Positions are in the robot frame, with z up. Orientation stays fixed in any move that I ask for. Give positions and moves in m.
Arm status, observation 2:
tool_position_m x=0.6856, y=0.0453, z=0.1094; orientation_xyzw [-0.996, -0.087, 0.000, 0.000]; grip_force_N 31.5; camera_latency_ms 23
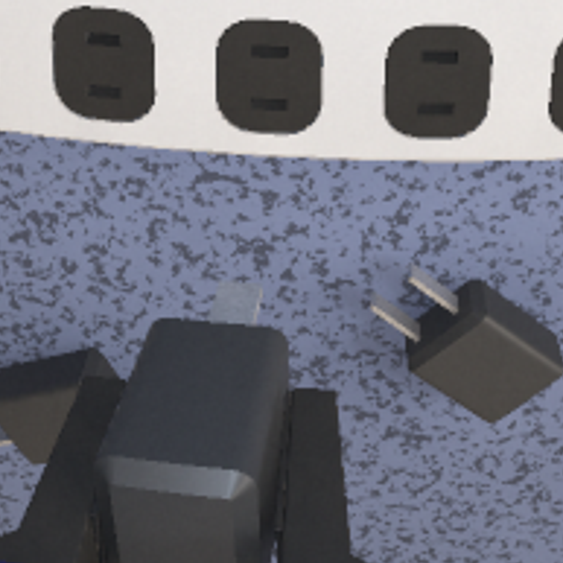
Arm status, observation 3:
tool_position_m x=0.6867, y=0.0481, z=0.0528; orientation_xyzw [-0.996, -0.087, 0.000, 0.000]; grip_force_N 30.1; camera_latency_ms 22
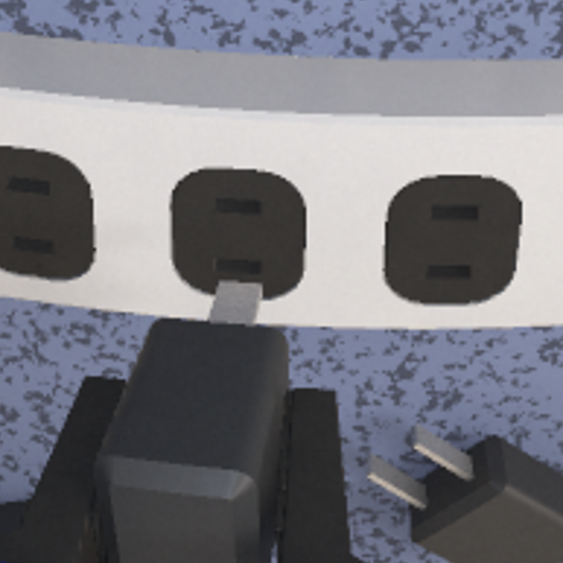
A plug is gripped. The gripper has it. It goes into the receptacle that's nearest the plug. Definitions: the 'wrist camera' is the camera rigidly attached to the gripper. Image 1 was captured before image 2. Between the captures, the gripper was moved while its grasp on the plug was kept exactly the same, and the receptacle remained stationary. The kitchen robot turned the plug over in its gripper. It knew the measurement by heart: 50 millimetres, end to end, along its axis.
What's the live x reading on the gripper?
0.6867
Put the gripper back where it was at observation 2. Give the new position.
x=0.6856, y=0.0453, z=0.1094
